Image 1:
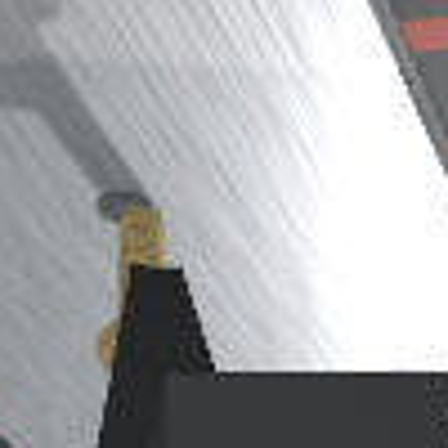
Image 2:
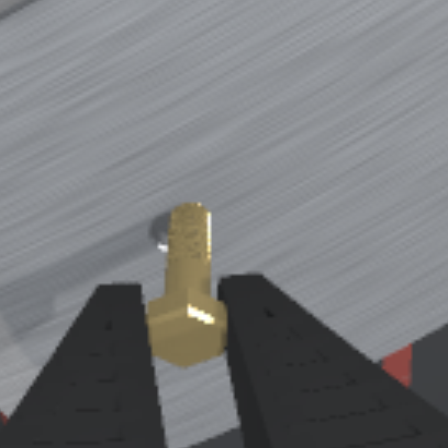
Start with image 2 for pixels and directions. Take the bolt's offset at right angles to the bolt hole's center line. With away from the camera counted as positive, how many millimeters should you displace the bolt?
2 mm

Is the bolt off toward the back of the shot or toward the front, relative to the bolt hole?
Toward the front

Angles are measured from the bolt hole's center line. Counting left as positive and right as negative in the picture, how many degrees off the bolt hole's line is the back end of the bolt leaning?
9°

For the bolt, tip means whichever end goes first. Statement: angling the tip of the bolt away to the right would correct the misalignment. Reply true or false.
false

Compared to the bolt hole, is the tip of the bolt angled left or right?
Right.

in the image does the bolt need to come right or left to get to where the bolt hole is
left
